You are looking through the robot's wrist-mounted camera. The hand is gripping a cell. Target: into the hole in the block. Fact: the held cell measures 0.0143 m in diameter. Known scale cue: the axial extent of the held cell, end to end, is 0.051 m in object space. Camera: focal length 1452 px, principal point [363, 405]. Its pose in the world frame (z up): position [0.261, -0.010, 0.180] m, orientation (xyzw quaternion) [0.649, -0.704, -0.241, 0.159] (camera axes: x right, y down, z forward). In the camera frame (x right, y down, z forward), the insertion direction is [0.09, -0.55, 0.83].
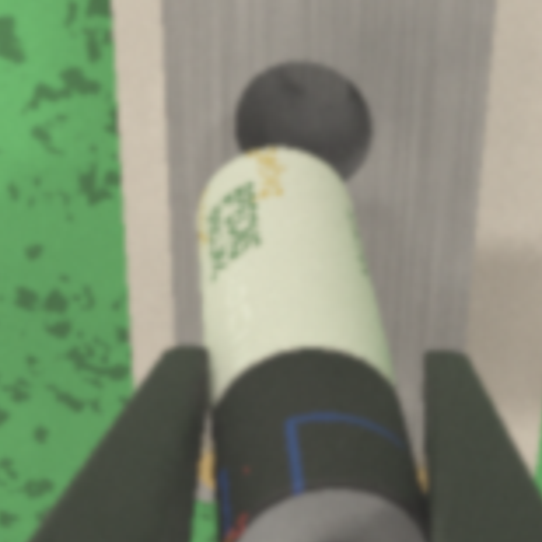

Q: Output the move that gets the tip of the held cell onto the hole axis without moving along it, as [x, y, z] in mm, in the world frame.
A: [0.0, 0.0, 0.0]
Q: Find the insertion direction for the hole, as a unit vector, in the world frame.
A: [0.00, 0.00, -1.00]
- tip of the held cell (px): [275, 218]
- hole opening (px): [303, 128]
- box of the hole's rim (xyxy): [234, 61, 373, 193]
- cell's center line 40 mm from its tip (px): [315, 477]
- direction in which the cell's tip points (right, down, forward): [-0.12, -0.56, 0.82]
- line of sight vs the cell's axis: 27°
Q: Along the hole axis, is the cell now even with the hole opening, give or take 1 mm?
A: no
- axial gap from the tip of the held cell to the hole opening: 21.5 mm
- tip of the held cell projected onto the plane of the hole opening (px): [303, 128]
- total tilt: 12°
